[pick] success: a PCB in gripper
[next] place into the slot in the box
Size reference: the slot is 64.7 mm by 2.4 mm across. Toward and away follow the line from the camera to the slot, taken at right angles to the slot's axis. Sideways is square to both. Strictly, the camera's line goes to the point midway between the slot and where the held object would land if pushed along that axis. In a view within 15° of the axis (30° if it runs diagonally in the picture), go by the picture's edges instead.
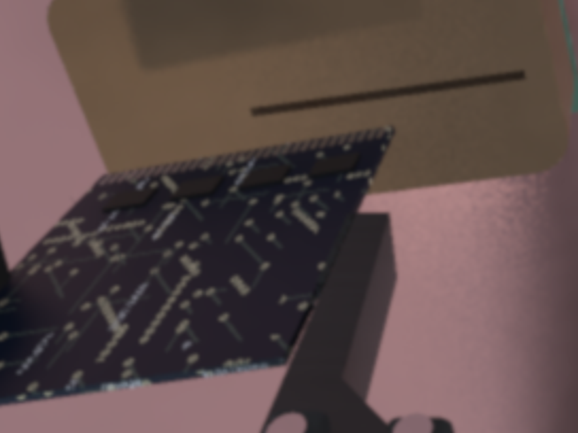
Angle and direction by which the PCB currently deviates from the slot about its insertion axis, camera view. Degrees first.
3° counterclockwise
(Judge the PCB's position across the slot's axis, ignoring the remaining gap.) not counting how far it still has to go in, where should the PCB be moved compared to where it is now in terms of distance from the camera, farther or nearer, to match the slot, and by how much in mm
nearer, 15 mm
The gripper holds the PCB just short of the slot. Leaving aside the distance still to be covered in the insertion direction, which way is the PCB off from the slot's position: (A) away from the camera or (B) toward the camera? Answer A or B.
A
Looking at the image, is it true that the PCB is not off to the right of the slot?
Yes
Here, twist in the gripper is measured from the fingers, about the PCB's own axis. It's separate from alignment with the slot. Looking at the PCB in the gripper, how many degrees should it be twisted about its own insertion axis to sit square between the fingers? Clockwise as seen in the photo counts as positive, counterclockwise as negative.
11°
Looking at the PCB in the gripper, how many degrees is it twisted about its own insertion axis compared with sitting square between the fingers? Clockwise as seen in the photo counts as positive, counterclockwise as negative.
-11°
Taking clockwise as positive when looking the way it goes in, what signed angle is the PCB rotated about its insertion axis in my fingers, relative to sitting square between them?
-11°
